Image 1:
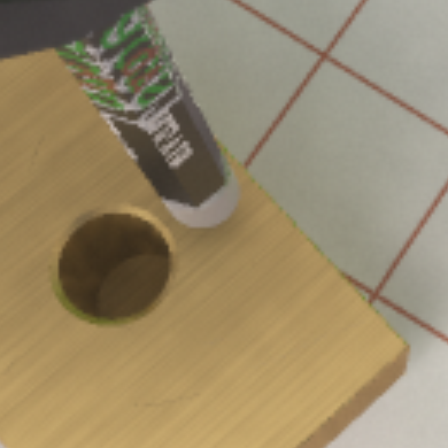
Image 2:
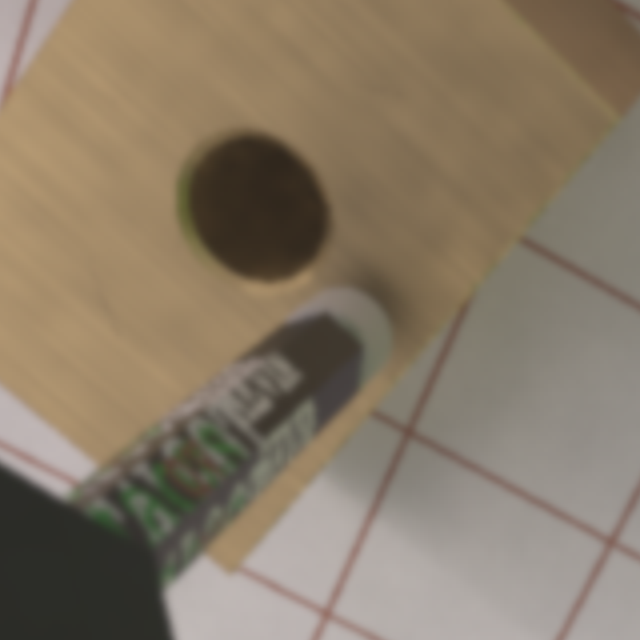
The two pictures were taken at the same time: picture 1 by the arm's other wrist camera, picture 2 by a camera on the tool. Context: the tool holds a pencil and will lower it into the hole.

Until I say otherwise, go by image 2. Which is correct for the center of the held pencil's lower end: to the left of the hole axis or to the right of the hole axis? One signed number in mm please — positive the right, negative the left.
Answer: +9.1

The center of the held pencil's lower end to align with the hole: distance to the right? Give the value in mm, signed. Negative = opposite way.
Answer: -9.1

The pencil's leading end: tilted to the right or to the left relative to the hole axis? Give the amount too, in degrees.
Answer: Left, 2°

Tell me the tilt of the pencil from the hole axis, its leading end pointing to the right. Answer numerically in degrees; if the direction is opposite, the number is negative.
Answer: -2

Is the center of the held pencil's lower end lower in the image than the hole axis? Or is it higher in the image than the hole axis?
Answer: Lower

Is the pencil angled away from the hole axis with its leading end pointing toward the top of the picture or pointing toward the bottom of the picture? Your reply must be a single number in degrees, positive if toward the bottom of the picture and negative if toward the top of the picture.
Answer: +3

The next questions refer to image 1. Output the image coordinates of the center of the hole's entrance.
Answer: (113, 264)

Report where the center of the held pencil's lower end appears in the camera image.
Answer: (204, 195)

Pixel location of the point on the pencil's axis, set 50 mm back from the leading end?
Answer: (125, 66)

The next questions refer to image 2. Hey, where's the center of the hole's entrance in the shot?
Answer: (254, 213)

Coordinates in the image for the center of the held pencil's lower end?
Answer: (348, 333)

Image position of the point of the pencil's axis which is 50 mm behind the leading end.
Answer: (188, 477)

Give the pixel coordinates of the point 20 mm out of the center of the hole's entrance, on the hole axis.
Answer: (183, 264)

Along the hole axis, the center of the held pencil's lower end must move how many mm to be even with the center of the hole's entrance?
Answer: 3.3 mm

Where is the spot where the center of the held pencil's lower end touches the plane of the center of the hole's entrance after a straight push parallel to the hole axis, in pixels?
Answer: (357, 324)

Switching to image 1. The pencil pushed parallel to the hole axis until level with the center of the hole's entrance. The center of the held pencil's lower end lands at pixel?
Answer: (206, 200)
